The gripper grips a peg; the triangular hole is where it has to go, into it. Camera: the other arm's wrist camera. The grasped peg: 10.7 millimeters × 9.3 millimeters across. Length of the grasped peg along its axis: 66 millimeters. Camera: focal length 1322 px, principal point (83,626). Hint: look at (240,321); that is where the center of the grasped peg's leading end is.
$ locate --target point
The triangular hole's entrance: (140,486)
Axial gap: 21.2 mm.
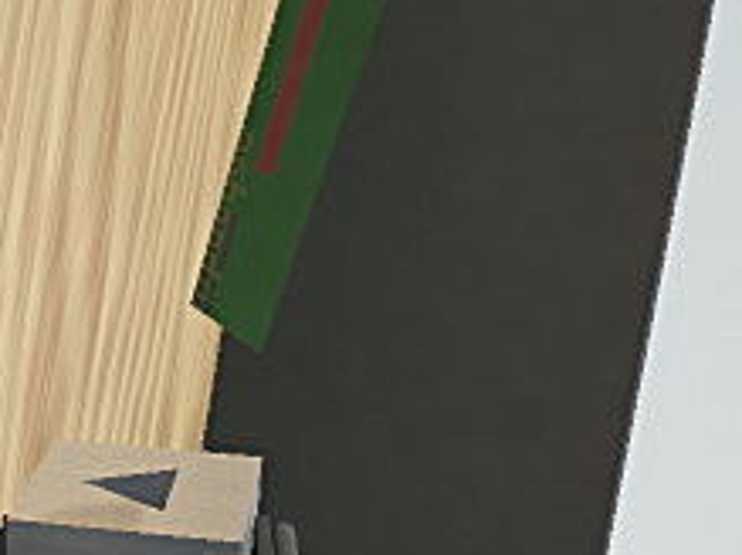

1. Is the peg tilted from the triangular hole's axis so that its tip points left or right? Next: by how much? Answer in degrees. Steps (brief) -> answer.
Tip at (240,321)
30 mm back along its center line: (323,70)
If it were straight, that would be at (261,39)
The difference has a component of 59.9 px right
At about 9.92 px/mm, that's 59.9 / 9.92 = 6.0 mm
Its back end leans asin(6.0 / 30) = 12° that way, so its tip points left
Final answer: left, 12°
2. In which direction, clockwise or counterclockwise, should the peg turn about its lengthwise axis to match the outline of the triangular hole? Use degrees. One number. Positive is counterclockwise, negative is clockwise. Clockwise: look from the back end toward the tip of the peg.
0
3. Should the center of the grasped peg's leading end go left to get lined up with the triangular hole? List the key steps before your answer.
Tip at (240,321), triangular hole at (140,486)
Gap along the axis ≈ 21.2 mm
Pushed straight in, it lands at (228,490)
Its miss has a component of 87.3 px right
Scale that way ≈ 8.1 px/mm
Offset = 87.3 / 8.1 = 10.8 mm
Final answer: yes
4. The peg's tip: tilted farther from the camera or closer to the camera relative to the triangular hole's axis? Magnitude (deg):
farther, 16°
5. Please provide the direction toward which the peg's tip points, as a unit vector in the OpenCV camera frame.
[-0.19, 0.67, 0.72]
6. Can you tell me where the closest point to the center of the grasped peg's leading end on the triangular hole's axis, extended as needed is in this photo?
(147,318)
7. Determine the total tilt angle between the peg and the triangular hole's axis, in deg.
20°
